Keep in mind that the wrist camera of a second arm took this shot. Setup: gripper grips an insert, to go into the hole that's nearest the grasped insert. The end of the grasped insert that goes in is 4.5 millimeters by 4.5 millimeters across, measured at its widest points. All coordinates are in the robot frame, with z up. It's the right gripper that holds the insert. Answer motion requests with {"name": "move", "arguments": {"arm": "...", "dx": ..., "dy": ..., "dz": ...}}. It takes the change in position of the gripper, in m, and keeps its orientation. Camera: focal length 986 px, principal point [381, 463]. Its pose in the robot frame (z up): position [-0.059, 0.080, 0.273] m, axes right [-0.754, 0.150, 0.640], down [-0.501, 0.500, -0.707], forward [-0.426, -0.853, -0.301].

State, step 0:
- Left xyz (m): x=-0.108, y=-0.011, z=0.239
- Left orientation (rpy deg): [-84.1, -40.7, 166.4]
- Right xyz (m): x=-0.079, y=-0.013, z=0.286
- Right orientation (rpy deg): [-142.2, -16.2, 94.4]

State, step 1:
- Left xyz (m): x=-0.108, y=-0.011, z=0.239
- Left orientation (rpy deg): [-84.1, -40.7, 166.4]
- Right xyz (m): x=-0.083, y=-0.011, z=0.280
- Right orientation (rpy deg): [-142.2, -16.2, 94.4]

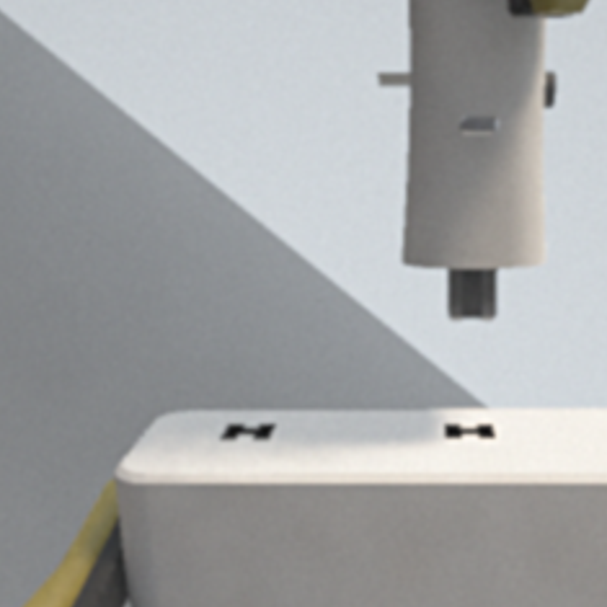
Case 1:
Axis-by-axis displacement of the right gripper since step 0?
x=-0.004, y=0.002, z=-0.006
